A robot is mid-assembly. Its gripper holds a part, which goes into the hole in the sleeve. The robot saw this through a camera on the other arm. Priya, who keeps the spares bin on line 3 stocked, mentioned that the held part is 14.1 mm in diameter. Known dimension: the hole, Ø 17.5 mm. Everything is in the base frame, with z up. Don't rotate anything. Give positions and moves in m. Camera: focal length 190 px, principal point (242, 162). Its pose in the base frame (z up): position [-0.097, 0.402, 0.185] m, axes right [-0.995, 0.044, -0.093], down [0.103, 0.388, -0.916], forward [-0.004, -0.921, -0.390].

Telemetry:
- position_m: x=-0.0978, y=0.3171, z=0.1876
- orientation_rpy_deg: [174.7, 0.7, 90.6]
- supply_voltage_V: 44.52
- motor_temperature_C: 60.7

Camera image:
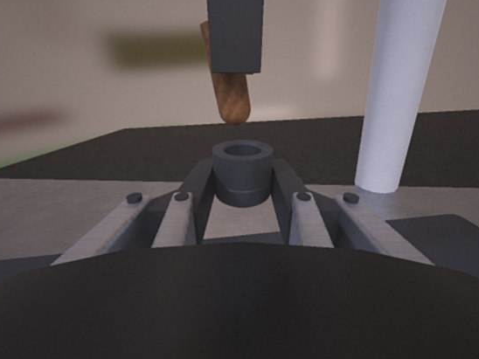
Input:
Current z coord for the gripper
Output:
0.1876
